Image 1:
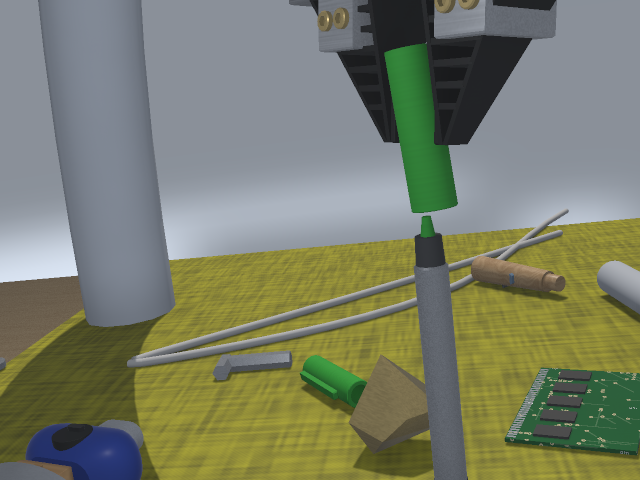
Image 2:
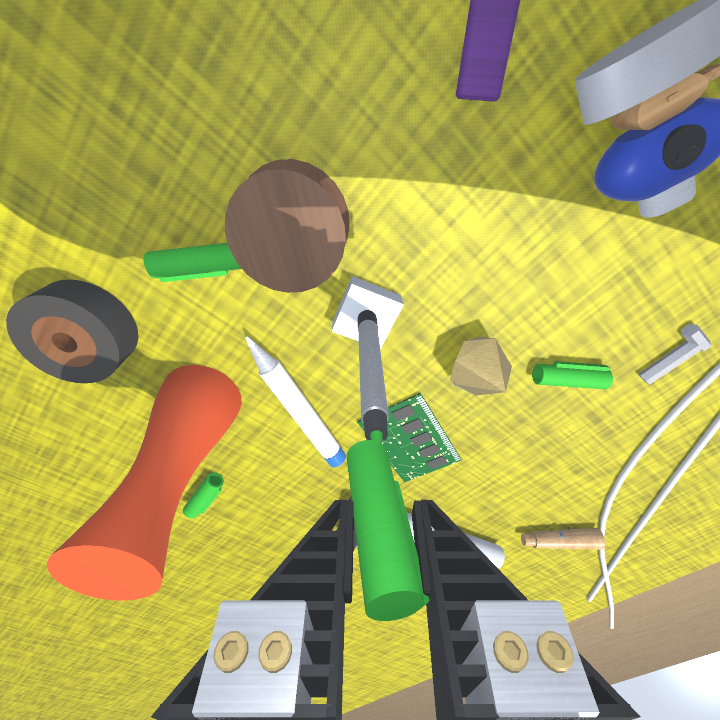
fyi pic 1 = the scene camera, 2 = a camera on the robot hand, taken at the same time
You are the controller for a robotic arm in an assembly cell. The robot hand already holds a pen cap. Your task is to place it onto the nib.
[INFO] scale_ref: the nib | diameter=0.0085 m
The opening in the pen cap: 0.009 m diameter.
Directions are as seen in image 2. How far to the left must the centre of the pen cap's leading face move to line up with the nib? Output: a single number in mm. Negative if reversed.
-3.5
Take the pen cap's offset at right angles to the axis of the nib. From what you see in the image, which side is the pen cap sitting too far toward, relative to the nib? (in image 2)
The left
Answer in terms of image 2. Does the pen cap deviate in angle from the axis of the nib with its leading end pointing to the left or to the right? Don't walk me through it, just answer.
Left
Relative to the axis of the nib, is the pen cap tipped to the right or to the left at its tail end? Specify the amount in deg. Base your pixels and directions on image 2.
Right, 5.9°
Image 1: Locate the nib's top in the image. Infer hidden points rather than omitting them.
(426, 216)
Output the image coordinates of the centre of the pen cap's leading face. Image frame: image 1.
(434, 208)
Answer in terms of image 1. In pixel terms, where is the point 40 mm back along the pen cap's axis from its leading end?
(410, 63)
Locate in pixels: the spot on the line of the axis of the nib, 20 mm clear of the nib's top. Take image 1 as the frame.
(419, 145)
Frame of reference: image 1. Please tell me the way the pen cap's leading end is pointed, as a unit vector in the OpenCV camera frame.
[0.18, 0.98, 0.12]
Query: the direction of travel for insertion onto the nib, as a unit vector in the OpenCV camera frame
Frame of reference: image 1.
[0.12, 0.97, 0.20]
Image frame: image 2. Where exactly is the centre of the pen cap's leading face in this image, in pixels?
(366, 454)
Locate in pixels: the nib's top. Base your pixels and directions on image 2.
(377, 447)
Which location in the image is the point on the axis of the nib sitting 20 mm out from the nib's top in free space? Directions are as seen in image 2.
(381, 501)
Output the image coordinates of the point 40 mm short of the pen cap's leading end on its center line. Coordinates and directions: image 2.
(391, 586)
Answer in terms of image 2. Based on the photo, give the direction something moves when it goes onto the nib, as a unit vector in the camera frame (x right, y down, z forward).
[-0.03, -0.55, 0.83]
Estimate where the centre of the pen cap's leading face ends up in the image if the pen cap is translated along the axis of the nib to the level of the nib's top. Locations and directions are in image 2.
(366, 448)
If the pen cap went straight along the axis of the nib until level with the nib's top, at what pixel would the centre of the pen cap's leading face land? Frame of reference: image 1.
(435, 217)
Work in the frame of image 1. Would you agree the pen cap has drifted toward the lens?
Yes
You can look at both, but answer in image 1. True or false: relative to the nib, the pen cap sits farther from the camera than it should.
False
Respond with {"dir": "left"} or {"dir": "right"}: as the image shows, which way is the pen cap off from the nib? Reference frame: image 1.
{"dir": "right"}
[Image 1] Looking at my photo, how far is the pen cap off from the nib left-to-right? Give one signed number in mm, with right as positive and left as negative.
+2.6 mm
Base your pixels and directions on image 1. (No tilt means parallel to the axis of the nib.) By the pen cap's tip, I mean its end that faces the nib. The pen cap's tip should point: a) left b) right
a
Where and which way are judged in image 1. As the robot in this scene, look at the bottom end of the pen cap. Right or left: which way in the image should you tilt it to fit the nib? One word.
left
